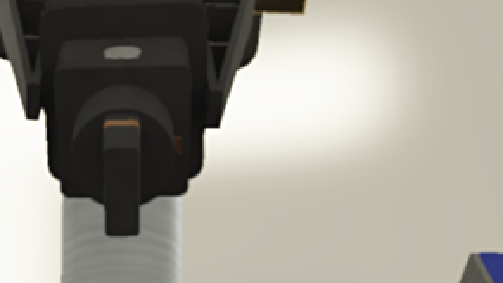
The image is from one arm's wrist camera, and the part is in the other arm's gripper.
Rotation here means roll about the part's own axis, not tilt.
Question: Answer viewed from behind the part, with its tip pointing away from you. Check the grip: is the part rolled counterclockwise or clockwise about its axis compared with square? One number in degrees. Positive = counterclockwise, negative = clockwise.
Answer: -4
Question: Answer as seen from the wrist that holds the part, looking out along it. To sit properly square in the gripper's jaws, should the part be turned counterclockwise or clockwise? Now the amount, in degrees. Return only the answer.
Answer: counterclockwise, 4°
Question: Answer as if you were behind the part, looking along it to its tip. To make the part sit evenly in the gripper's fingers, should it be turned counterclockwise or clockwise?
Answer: counterclockwise
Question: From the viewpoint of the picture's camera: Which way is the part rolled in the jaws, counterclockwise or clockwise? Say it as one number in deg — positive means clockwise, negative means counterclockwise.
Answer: -4
